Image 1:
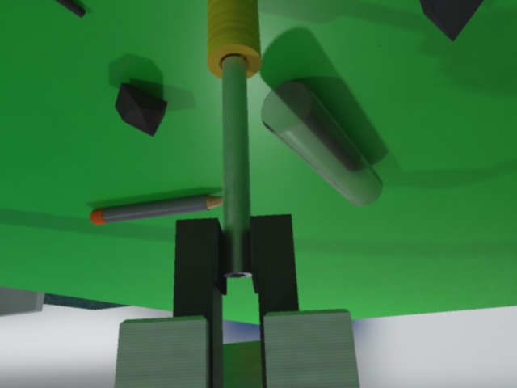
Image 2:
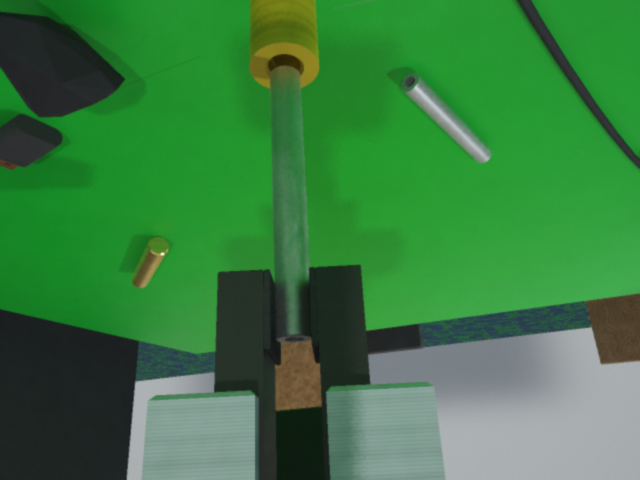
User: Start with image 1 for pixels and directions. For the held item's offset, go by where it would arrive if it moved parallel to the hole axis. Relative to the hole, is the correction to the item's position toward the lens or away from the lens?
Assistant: Away from the lens

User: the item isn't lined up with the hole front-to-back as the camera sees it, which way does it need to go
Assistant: back, away from the camera

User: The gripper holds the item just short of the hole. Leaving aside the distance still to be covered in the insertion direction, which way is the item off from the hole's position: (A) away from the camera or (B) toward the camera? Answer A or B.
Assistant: B
